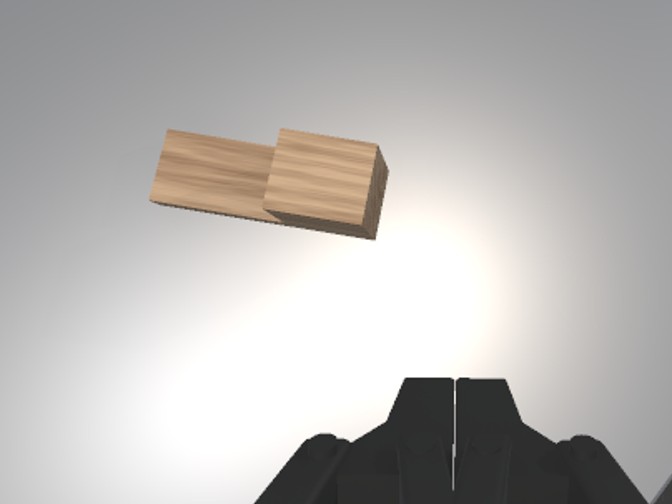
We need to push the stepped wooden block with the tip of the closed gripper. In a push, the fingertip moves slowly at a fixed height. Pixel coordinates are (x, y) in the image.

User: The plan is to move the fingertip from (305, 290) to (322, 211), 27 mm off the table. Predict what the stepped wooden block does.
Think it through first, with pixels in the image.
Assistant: In the image, it goes mostly up.
The center of mass is at (301, 185). Projected to the push's height, it's at (295, 179).
The push's line passes right of the center of mass.
Pushing up, right of the center of mass, turns it counterclockwise.
Answer: It slides, and turns counterclockwise by about 10° (seen from above).
